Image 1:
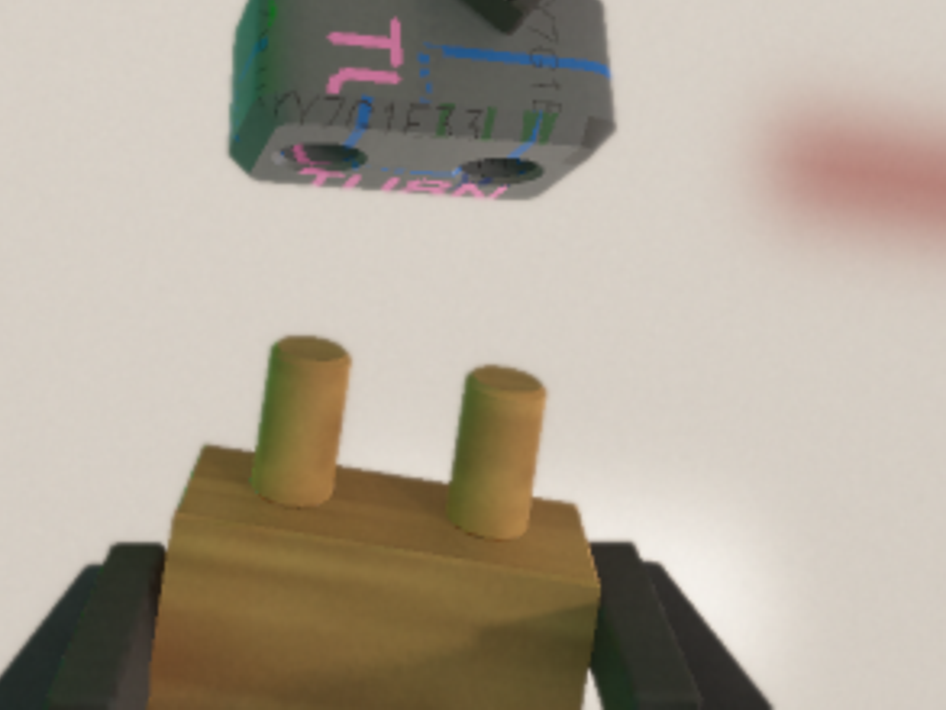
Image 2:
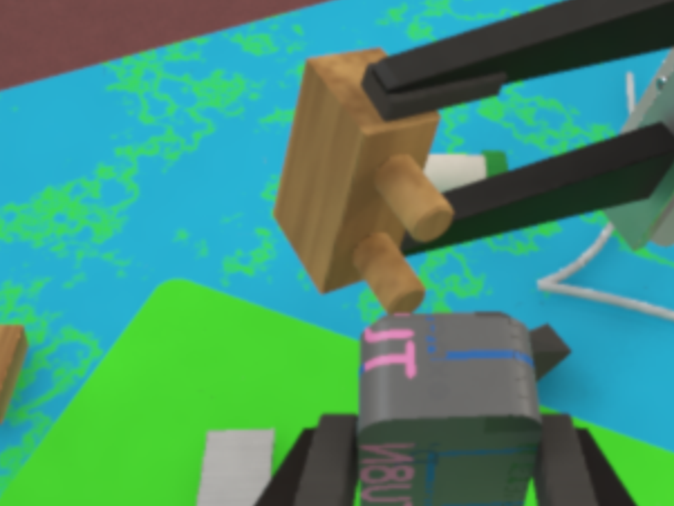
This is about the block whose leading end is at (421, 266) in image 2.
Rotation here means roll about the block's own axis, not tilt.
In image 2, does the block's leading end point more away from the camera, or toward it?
toward
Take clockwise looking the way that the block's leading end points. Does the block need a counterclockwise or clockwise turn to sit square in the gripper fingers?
clockwise
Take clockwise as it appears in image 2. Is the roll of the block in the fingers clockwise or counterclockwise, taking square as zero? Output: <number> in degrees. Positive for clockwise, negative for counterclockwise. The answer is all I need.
2
